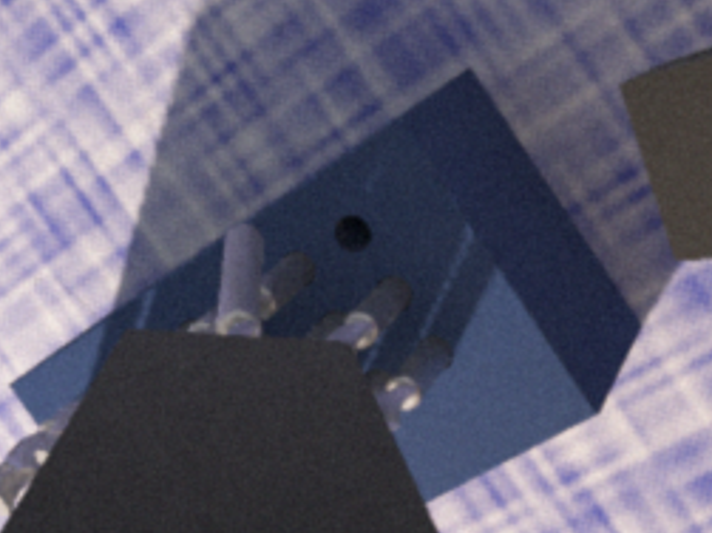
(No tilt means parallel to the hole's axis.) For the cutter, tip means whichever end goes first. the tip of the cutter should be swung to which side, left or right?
right

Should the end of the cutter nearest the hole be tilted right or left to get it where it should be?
right

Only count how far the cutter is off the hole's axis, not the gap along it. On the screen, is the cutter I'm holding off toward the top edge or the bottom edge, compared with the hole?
top

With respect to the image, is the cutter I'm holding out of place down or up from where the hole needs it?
up

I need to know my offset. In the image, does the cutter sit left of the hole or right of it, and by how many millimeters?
Left of it, 7 mm

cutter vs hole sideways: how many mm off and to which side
7 mm, left
